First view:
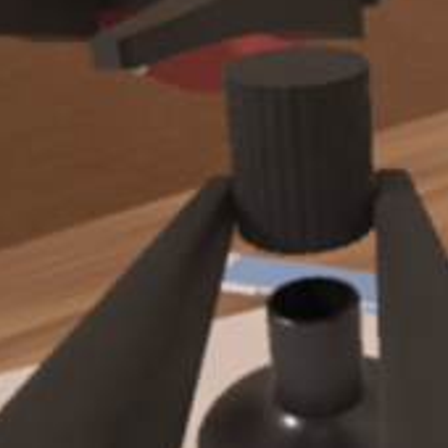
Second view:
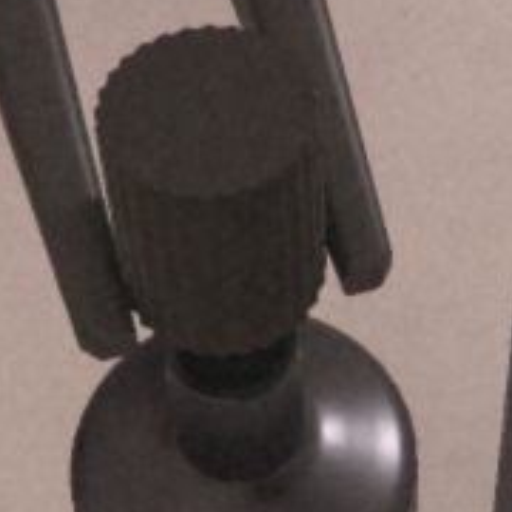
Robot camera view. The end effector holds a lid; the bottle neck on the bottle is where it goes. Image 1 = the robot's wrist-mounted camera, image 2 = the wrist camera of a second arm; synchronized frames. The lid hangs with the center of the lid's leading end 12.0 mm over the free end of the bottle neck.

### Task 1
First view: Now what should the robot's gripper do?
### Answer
It's lined up and straight, so guide it straight on.
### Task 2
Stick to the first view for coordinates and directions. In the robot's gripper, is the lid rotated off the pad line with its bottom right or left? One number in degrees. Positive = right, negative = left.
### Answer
0.0
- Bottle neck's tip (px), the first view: x=313, y=298
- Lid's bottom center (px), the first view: x=306, y=223
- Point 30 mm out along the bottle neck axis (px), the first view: x=299, y=99
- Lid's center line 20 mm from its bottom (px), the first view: x=297, y=85
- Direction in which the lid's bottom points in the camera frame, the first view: [0.04, 0.95, 0.32]
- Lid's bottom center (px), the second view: x=224, y=267
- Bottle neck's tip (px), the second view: x=230, y=339
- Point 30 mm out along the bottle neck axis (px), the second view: x=209, y=144
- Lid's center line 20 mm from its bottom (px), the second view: x=209, y=129
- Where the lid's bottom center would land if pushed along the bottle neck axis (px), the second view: x=232, y=339
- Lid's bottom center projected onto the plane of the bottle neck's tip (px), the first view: x=311, y=298
